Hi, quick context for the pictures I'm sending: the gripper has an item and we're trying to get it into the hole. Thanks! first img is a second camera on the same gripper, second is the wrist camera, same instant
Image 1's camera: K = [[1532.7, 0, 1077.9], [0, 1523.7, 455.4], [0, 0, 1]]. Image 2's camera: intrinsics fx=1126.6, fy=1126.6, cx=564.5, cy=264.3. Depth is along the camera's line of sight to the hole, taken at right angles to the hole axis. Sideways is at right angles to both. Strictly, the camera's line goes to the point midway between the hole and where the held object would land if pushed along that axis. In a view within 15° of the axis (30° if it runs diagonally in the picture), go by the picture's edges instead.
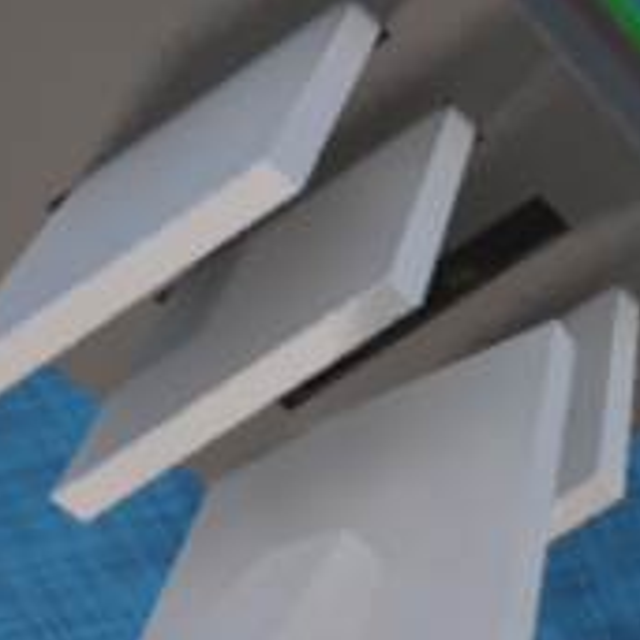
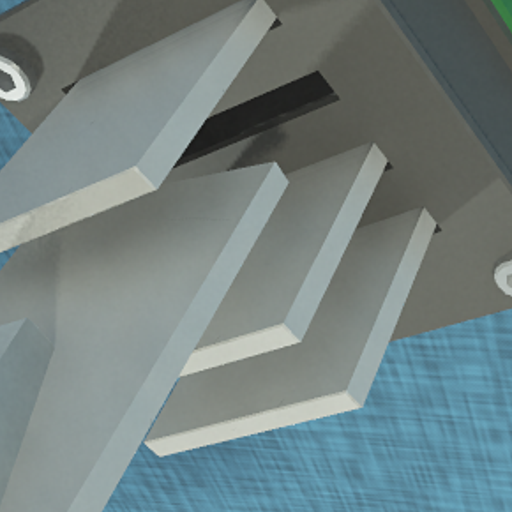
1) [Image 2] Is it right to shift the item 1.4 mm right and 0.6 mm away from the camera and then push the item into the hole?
Not yet. Roll the item 9° counterclockwise, as seen from its back end. Then make that move, and guide it straight in.
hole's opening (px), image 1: (410, 306)
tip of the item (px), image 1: (397, 404)
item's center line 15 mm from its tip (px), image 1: (362, 518)
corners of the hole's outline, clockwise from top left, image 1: (251, 380), (538, 193), (572, 229), (289, 412)
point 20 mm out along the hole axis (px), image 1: (367, 436)
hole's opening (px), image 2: (226, 128)
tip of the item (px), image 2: (165, 193)
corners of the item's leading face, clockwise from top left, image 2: (51, 205), (276, 160), (289, 181), (66, 224)
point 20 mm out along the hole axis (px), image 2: (148, 244)
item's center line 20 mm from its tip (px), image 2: (72, 330)
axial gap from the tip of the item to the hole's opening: 13.6 mm
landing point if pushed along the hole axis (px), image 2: (217, 118)
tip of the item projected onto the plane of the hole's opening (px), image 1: (423, 318)
